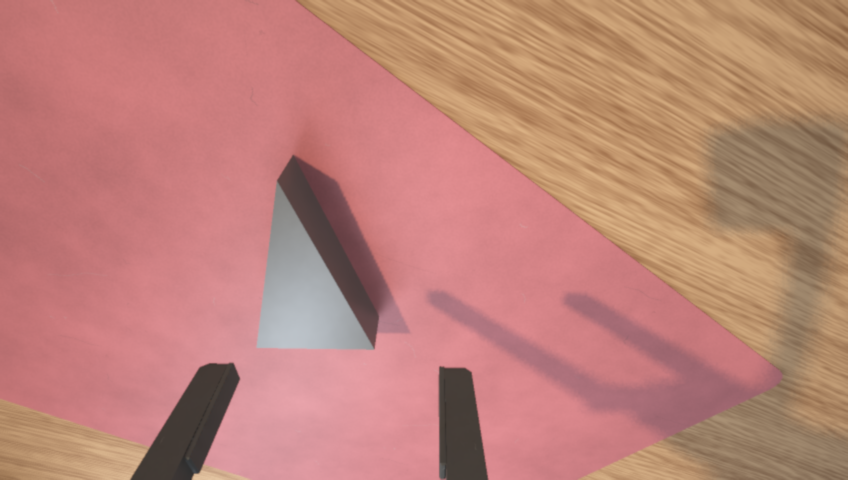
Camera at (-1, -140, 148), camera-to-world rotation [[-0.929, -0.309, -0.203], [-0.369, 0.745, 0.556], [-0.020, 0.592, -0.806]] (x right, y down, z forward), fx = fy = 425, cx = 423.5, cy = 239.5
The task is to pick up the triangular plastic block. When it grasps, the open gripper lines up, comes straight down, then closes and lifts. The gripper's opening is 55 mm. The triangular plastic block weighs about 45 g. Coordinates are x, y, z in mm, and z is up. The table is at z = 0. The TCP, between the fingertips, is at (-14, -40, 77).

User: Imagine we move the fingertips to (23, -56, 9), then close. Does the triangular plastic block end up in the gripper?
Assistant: Yes.

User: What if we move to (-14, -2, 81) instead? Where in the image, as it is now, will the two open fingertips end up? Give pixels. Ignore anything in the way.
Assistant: (218, 449) and (391, 452)

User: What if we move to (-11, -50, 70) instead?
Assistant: (241, 325) and (442, 328)

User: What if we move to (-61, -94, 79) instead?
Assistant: (481, 288) and (732, 292)

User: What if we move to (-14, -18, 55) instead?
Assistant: (255, 353) and (414, 356)
